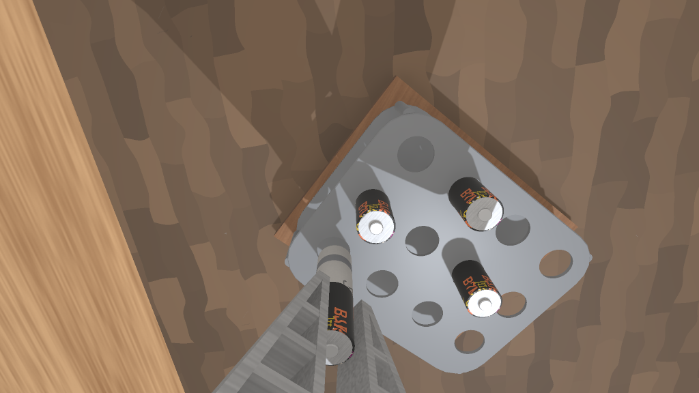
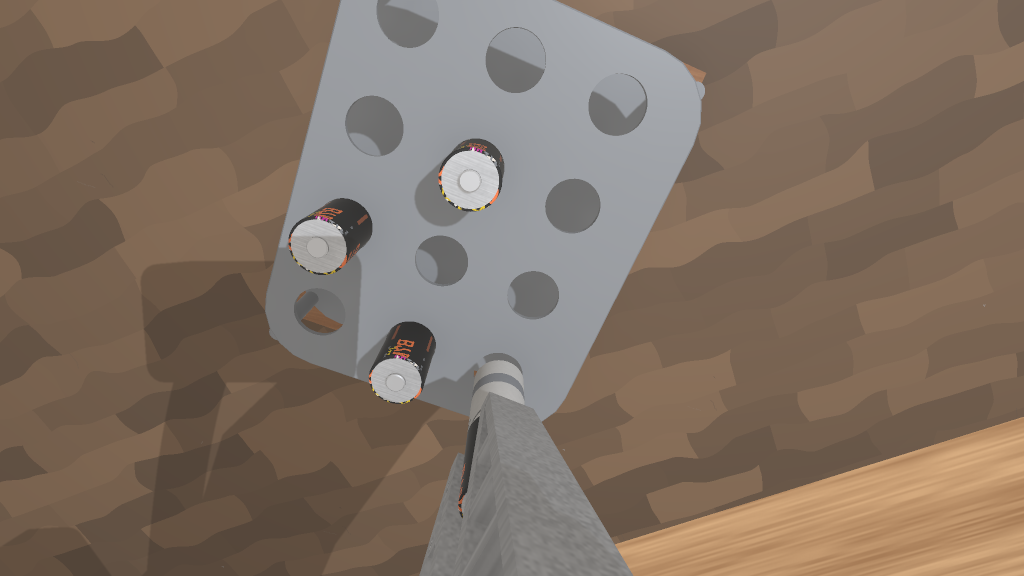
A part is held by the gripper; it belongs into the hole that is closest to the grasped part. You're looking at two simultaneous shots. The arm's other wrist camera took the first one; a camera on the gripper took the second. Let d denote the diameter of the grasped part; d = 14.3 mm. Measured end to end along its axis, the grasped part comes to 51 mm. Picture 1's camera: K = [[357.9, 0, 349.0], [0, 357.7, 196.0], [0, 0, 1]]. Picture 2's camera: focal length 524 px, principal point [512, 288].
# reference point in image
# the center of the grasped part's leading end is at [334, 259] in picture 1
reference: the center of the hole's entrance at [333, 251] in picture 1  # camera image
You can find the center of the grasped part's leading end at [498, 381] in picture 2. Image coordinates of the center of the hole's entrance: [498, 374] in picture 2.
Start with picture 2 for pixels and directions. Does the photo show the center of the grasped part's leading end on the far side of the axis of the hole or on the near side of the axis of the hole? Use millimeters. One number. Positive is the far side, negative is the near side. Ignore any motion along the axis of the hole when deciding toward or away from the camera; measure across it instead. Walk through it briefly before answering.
Picture 2: tip at [498, 381], hole at [498, 374]
Picture 1: tip at [334, 259], hole at [333, 251]
Let g be the gap along the axis, d the offset away from picture 2's camera, and s the offset to the right in picture 2
s ≈ 0.4 mm
In picture 2 it looks 2.0 mm out along the axis: 0.5 g + 0.87 d = 2.0
In picture 1 it looks 3.2 mm out along the axis: 0.49 g - 0.2 d + 0.85 s = 3.2
Solving: g = 5.5 mm, d = -0.9 mm
Final answer: -0.9

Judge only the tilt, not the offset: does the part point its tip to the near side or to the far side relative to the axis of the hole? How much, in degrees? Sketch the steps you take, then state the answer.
If it were straight, the part would be seen about 31° from end-on
It's seen about 30° from end-on
Its tail end leans 31 - 30 = 1° to the near side, so its tip points to the far side
Final answer: Far side, 1 deg
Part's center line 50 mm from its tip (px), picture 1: [330, 348]
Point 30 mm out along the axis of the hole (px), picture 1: [330, 293]
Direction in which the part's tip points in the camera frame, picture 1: [-0.01, -0.36, 0.93]
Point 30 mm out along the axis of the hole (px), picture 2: [495, 436]
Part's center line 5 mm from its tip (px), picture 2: [498, 390]
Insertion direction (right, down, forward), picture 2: [0.00, -0.35, 0.94]
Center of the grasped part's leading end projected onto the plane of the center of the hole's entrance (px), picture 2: [499, 371]
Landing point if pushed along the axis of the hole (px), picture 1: [335, 253]
